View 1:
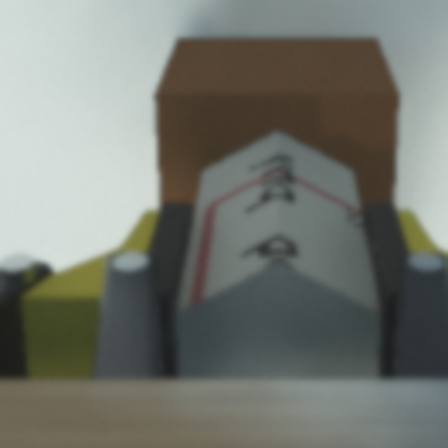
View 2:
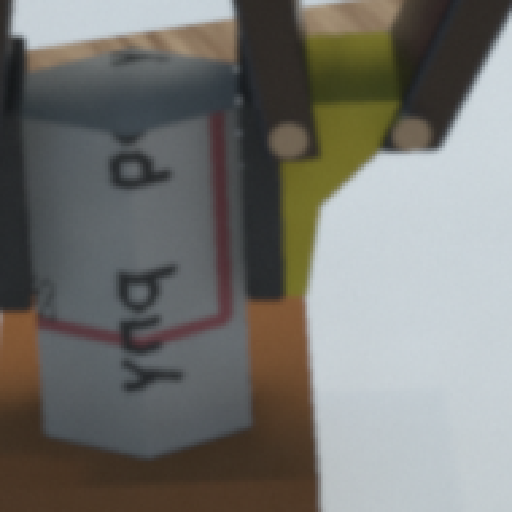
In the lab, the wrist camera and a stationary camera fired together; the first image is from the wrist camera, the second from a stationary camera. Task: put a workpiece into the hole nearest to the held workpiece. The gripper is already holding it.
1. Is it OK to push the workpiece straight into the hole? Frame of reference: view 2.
Yes. It's lined up and straight, so slide it straight in.
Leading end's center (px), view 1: x=277, y=209
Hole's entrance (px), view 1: x=277, y=209
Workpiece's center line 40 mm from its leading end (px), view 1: x=278, y=343
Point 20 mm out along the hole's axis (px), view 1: x=277, y=266
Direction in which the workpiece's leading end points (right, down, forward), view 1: [0.00, -0.31, 0.95]
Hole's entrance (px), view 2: x=149, y=404
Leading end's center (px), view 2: x=148, y=403
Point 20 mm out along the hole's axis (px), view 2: x=141, y=267
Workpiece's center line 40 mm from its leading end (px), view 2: x=131, y=121
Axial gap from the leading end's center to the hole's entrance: 0.02 cm
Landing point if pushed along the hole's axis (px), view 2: x=149, y=404
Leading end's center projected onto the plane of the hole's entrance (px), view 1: x=277, y=209
